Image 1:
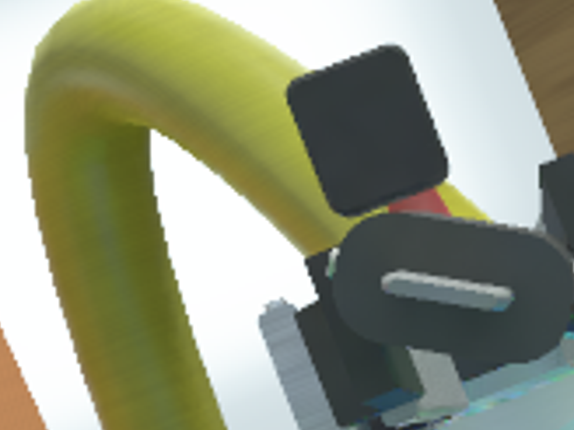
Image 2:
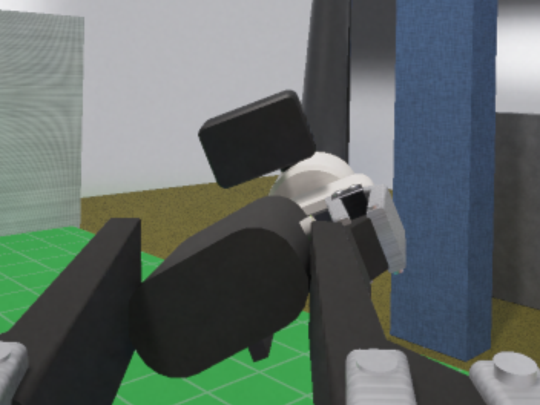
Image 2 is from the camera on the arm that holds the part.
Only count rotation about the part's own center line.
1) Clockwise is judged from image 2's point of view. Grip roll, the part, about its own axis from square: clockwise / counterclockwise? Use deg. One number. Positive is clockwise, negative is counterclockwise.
-31
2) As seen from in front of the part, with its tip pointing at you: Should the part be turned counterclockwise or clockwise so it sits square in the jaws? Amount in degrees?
31 degrees counterclockwise
